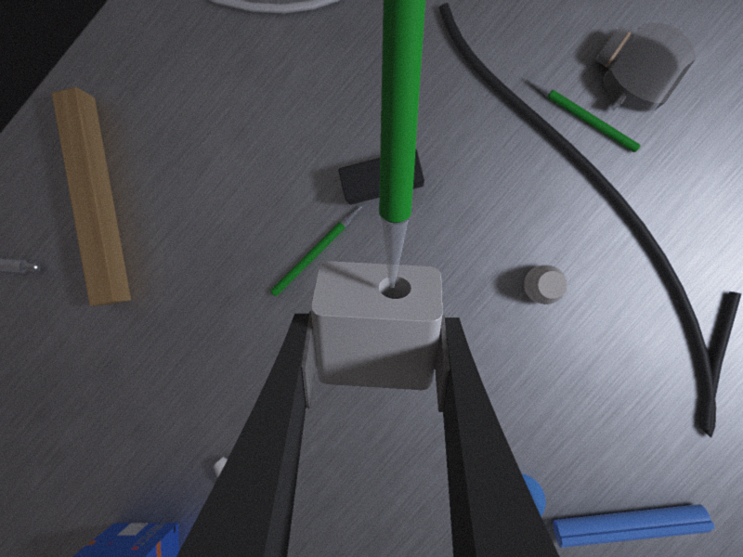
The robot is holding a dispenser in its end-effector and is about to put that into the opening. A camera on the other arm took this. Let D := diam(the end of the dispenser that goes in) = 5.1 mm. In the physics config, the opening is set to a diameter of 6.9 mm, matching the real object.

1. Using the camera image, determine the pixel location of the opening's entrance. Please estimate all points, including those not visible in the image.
(395, 287)
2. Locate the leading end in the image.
(391, 286)
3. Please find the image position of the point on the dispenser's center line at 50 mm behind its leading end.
(402, 31)
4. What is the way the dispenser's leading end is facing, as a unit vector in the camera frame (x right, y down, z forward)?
[-0.01, 0.76, 0.65]
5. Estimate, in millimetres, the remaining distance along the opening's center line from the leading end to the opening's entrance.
1.9 mm
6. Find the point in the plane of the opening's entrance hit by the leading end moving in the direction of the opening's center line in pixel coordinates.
(391, 292)
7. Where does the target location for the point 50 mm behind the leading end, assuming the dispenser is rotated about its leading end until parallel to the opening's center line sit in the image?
(404, 36)
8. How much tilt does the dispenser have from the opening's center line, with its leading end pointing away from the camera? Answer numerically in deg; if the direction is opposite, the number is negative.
-2
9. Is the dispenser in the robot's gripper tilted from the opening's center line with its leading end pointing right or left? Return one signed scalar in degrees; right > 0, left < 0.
0
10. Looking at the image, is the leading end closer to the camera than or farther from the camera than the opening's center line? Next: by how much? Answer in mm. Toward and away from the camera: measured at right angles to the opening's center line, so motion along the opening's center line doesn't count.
closer, 1.7 mm
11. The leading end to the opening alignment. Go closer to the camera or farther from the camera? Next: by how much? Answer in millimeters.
farther, 1.7 mm
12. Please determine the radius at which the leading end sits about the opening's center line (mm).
1.8 mm
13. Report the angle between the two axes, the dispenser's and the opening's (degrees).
2°
